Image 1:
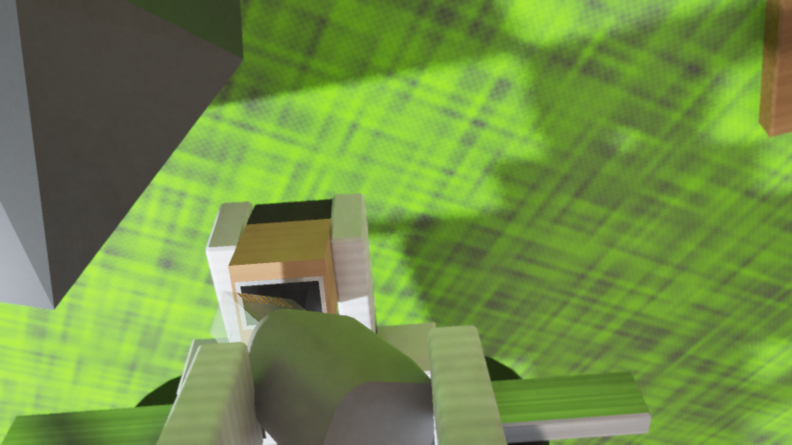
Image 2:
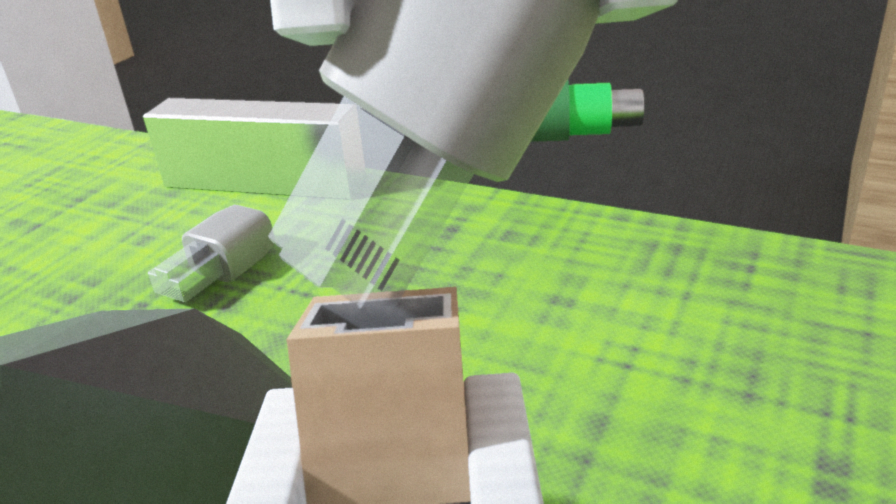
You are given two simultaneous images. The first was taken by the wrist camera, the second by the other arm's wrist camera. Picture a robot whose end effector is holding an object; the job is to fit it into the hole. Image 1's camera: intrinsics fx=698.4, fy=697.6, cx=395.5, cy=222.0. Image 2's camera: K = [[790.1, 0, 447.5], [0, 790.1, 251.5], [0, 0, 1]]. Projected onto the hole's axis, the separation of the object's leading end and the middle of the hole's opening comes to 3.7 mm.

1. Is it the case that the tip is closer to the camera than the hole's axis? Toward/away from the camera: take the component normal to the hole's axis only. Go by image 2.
No

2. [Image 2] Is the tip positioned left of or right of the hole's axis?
Left

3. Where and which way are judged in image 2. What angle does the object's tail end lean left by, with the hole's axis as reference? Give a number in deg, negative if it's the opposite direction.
-34

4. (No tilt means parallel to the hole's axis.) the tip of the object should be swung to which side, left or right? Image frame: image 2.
right

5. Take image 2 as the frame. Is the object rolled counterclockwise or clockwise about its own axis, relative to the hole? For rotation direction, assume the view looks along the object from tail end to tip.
Clockwise

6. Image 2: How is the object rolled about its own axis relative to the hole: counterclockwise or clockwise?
Clockwise

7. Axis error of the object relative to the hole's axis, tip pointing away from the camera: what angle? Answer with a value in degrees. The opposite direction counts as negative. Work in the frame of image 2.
6

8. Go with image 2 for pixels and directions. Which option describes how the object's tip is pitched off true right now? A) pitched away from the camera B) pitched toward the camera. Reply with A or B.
A
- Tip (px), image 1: [251, 315]
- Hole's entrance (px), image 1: [282, 303]
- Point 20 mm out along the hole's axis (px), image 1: [263, 380]
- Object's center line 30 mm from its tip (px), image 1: [363, 415]
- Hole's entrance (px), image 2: [379, 310]
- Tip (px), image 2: [332, 273]
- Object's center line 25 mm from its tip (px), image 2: [469, 30]
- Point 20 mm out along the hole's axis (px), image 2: [358, 90]
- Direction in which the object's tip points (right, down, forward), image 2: [-0.50, 0.85, 0.18]
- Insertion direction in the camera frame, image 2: [0.07, 0.98, 0.20]
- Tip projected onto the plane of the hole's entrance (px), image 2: [336, 312]
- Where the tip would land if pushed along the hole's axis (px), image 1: [255, 303]
